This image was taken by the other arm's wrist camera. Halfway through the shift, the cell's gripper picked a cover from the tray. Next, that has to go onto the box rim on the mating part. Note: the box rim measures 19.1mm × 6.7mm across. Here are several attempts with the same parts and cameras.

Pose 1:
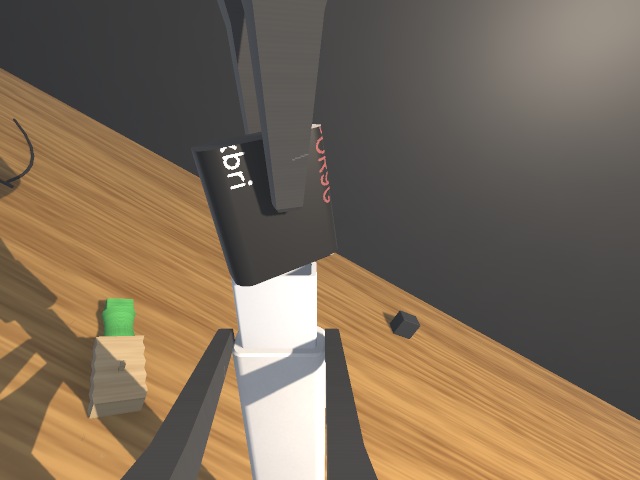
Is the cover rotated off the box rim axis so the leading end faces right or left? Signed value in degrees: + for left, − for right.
-8

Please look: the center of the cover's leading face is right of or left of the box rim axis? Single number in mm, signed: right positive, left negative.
+2.3

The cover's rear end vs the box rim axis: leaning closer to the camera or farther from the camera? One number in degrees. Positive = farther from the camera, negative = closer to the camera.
+2

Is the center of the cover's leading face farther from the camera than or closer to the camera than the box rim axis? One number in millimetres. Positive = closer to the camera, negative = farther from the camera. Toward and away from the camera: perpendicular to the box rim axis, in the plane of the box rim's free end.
+0.5

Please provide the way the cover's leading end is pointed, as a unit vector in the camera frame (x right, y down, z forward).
[0.14, 0.89, 0.43]

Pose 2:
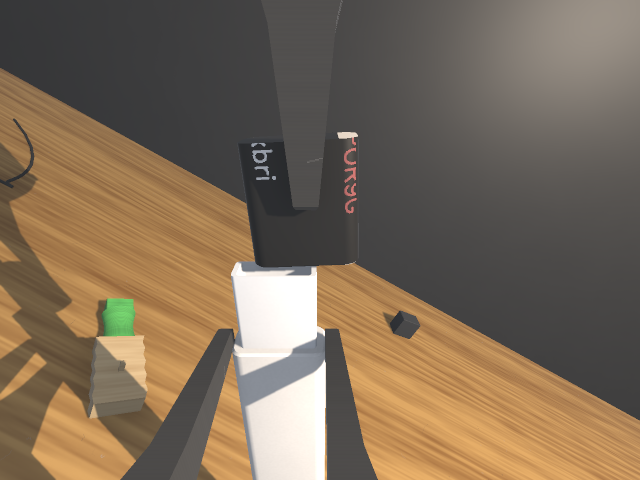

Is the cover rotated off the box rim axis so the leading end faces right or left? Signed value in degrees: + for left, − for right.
-3

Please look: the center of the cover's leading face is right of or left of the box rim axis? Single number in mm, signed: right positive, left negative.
+7.8

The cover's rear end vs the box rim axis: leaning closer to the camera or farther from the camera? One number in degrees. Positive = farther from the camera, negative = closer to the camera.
+3

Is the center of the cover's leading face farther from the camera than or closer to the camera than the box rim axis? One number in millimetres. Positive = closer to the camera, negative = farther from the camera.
-3.6

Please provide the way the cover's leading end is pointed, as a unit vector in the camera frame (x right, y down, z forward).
[0.05, 0.91, 0.40]

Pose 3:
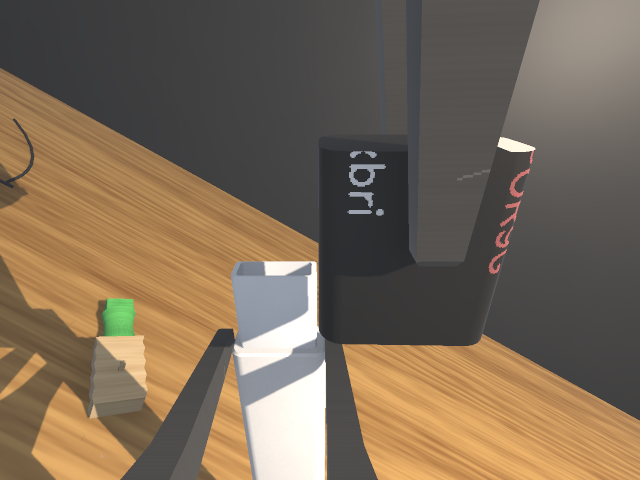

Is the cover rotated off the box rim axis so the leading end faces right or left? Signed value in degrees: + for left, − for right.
0

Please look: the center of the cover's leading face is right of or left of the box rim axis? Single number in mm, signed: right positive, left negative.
+22.6

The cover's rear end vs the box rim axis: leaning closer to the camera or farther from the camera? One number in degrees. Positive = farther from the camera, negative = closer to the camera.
0

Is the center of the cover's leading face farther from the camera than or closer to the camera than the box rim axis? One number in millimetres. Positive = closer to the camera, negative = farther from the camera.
+23.2

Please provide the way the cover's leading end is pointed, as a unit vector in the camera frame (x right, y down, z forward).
[0.00, 0.90, 0.44]
